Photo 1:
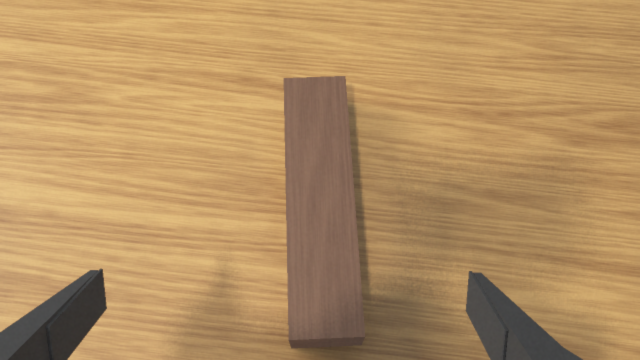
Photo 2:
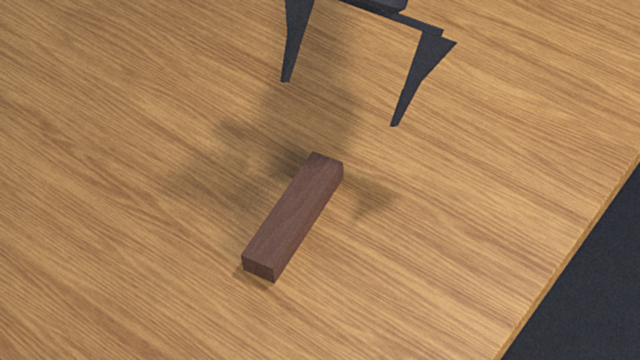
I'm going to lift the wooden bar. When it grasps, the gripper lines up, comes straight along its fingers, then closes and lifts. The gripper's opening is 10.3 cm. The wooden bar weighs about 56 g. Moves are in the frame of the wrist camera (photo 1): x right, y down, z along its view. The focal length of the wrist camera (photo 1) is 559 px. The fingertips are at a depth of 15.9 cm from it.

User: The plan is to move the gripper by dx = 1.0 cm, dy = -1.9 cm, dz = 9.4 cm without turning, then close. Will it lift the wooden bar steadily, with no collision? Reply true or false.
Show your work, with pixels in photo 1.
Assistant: Open fingertips: (207, 205) and (434, 206)
Their height above the table: 2.3 cm
Way in: clear.
The fingers overlap it by 0.5 cm from their tips.
Width at the pads: 3.1 cm
Once gripped, the pads press on it head-on.
Weight: about 56 g
Center of mass: (320, 203)
The pads can hold that.
Answer: true
